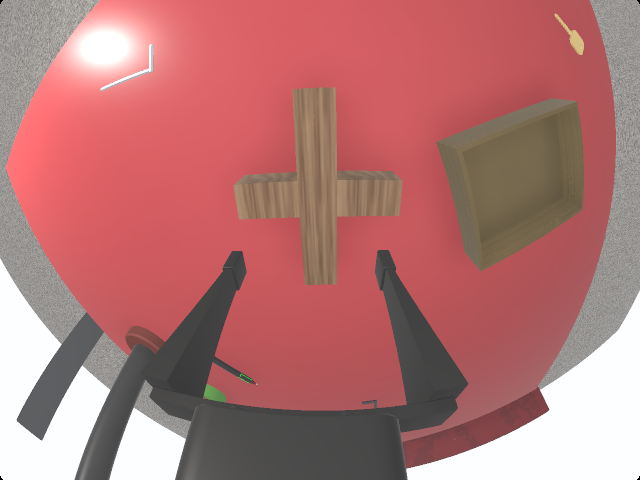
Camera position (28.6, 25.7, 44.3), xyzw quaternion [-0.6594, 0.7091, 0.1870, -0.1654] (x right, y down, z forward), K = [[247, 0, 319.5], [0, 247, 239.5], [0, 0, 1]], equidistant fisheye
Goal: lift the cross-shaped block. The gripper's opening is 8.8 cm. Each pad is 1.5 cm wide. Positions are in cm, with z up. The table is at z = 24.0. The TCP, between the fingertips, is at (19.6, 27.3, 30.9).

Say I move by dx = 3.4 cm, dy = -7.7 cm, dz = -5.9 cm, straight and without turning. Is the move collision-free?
No.
